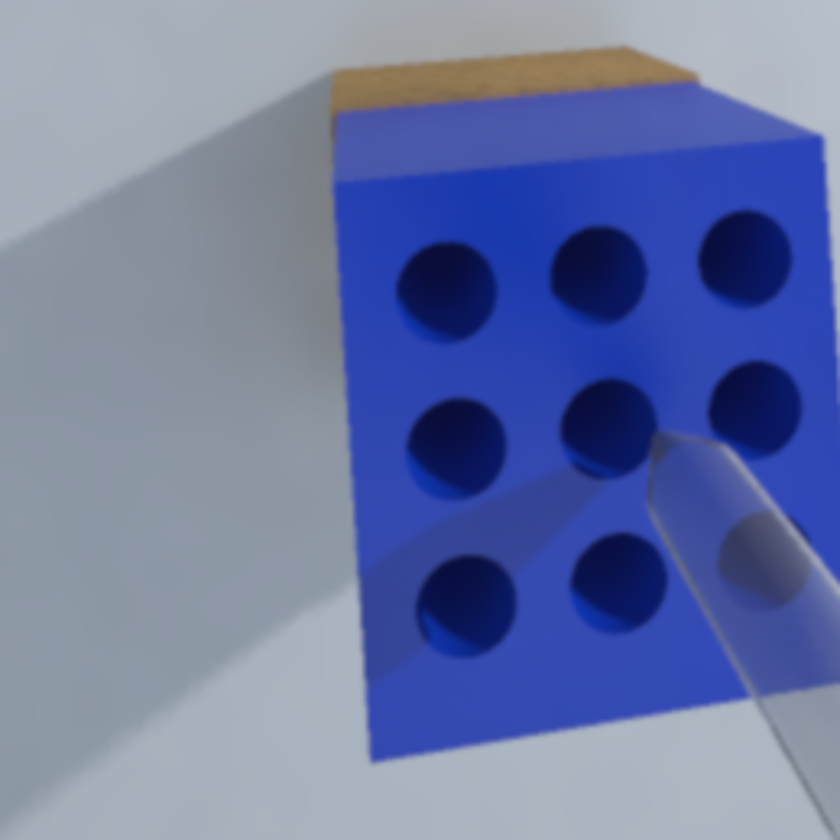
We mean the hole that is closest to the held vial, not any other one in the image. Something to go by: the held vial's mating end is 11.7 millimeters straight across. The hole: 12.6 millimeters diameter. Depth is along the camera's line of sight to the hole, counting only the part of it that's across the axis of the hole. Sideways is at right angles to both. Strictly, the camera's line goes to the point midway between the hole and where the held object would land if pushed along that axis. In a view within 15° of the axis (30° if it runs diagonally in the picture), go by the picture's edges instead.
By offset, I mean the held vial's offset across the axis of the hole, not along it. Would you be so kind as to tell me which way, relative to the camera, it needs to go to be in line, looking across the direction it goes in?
Toward the camera

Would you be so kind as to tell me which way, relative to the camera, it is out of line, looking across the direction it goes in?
Away from the camera

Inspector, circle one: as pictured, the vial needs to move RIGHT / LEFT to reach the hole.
Left
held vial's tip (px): (663, 442)
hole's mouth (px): (608, 429)
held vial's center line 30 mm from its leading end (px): (783, 620)
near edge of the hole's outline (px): (584, 386)
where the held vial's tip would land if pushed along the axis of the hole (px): (656, 430)
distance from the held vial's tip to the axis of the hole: 6.1 mm
